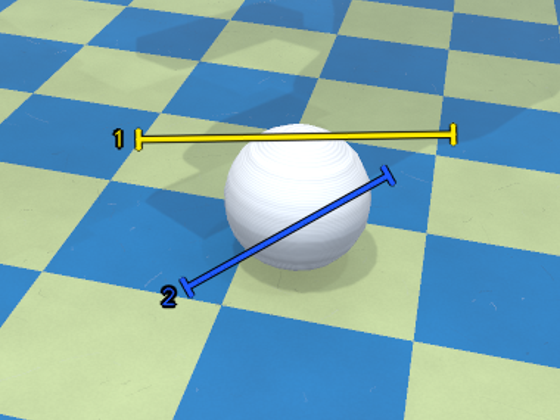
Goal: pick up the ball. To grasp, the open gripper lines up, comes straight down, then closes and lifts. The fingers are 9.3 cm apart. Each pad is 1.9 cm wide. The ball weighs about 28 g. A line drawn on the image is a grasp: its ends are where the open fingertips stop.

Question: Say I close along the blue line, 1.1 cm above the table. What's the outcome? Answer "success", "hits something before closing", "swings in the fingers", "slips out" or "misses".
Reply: success
